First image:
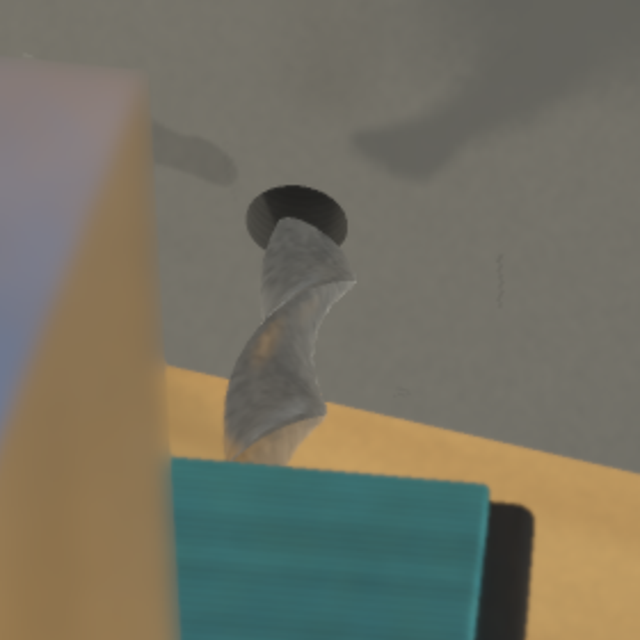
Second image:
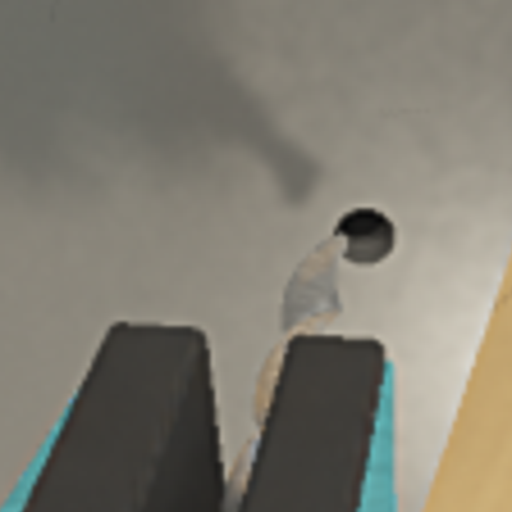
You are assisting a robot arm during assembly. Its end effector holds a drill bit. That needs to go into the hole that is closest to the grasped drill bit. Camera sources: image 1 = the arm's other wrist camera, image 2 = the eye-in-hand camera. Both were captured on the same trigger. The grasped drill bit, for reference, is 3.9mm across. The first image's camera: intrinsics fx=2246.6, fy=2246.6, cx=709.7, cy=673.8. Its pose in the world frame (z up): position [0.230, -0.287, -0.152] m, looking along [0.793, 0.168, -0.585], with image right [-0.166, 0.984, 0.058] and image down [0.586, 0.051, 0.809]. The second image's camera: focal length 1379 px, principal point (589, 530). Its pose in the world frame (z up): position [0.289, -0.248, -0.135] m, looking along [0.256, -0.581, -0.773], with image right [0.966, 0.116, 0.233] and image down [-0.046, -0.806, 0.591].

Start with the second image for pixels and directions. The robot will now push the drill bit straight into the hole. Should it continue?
Not yet. Swing the drill bit's back end 13 degrees to the right and 2 degrees nearer to the camera, pivoting on its leading end. Shift the drill bit 3 mm to the right and 2 mm further from the camera. Then guide it straight in.
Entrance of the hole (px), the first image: (296, 223)
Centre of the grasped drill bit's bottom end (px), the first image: (315, 249)
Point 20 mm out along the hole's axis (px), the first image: (271, 580)
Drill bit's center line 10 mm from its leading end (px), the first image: (282, 383)
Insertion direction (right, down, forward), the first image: [-0.06, -0.81, 0.58]
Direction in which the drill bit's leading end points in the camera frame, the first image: [-0.01, -0.65, 0.76]
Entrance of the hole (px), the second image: (365, 237)
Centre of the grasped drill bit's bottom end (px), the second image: (327, 253)
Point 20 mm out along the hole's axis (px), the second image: (400, 378)
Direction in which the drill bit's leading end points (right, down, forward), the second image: [-0.01, -0.65, 0.76]
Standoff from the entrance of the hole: 5 mm
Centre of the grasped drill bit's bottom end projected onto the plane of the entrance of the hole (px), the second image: (321, 224)
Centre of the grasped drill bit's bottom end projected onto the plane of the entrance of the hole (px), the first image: (319, 173)
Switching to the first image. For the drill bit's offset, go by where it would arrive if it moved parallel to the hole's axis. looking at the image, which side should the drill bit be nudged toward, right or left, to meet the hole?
left
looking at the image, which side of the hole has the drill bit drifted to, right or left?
right
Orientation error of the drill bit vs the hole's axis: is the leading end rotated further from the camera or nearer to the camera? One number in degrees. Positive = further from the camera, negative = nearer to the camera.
12
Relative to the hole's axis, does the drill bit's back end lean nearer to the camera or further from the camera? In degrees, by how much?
Nearer, 12 degrees
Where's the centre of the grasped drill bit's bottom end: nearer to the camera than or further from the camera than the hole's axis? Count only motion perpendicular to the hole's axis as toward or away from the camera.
Nearer
